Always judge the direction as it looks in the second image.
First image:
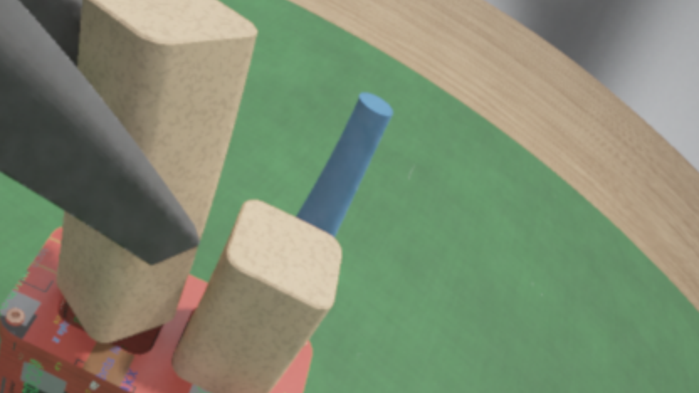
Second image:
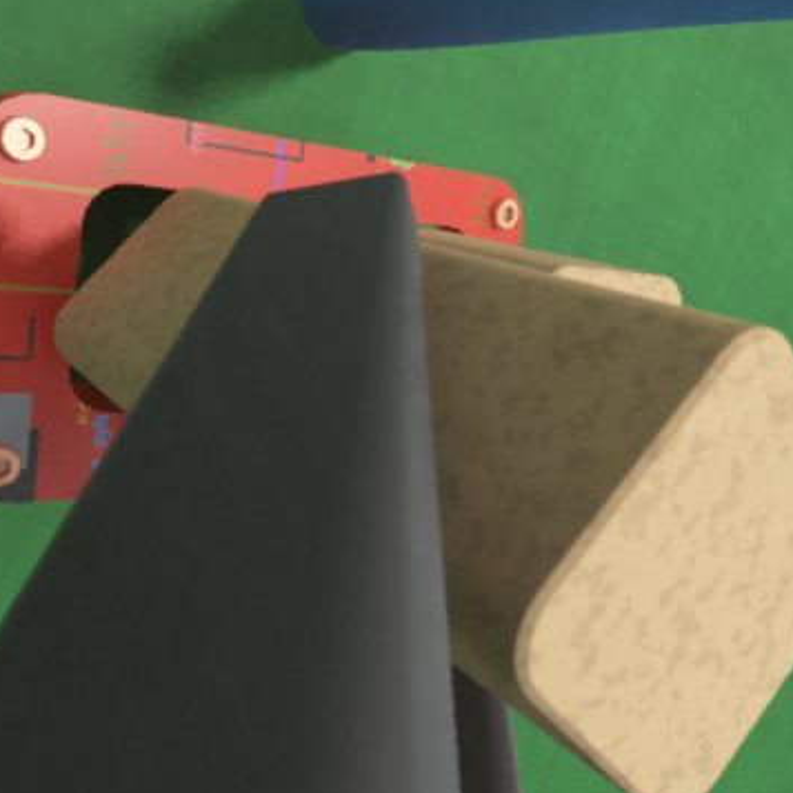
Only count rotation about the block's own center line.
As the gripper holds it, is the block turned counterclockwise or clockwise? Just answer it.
counterclockwise
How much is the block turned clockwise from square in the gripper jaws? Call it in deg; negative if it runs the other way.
-19
